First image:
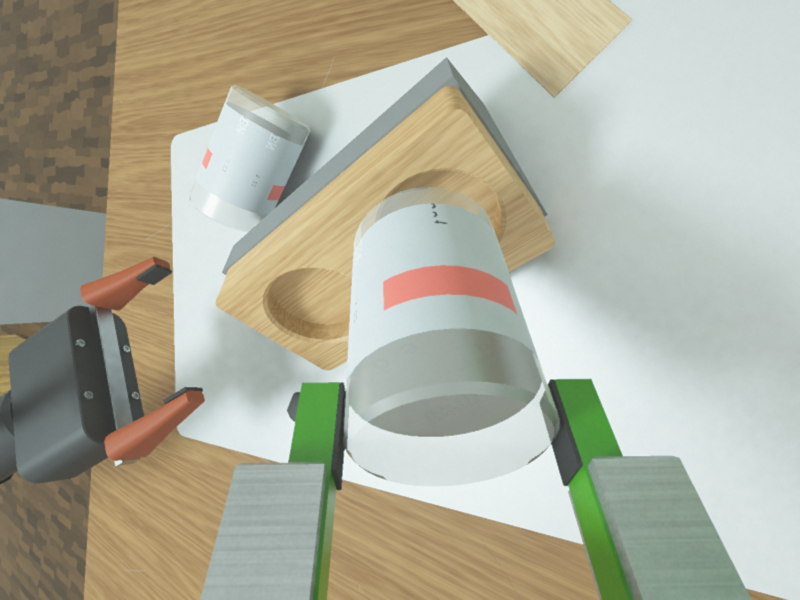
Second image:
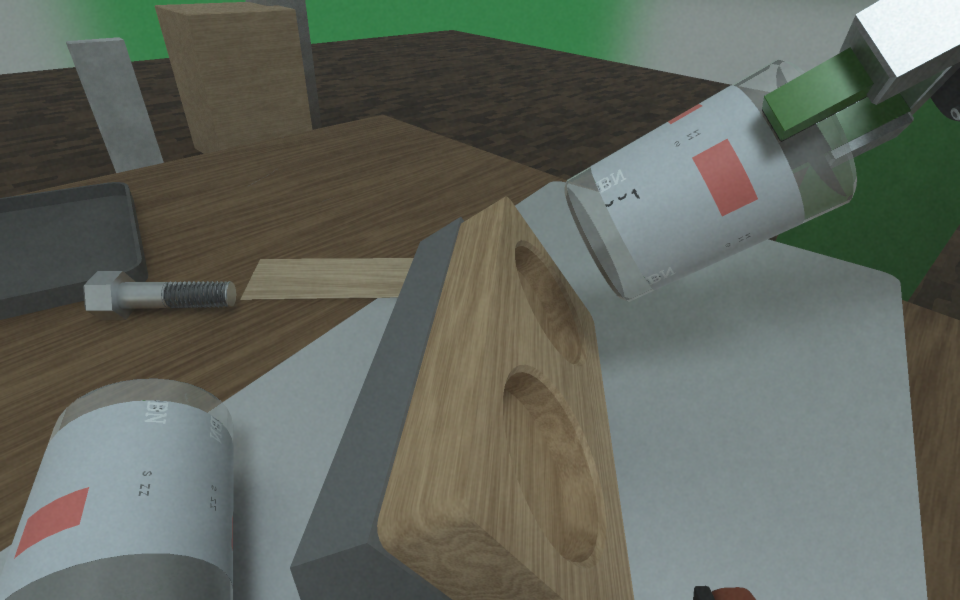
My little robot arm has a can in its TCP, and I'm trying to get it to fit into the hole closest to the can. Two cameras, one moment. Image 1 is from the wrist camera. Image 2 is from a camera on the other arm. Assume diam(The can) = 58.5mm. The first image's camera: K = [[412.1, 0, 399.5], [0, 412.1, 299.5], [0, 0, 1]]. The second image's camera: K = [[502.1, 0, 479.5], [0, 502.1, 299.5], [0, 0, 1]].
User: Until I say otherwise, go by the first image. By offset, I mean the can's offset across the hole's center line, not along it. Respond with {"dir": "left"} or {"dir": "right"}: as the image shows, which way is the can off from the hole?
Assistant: {"dir": "left"}
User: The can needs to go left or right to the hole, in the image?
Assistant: Right
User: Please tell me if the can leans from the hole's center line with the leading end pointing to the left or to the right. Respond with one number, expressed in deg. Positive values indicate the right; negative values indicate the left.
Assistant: -1
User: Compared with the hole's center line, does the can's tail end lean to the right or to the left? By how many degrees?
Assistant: Right, 1°
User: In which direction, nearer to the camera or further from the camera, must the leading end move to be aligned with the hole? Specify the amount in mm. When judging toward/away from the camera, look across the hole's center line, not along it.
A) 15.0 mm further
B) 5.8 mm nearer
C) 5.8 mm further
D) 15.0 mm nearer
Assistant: A
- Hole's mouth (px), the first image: x=440, y=229
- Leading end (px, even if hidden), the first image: x=424, y=246
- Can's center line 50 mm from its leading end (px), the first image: x=436, y=339
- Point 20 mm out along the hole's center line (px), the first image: x=443, y=254
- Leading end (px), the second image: x=595, y=242
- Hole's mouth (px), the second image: x=552, y=301
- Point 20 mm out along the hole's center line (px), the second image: x=590, y=283
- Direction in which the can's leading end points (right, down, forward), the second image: [-0.82, 0.42, 0.38]
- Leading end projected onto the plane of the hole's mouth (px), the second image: x=533, y=274
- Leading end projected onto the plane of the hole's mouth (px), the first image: x=420, y=205
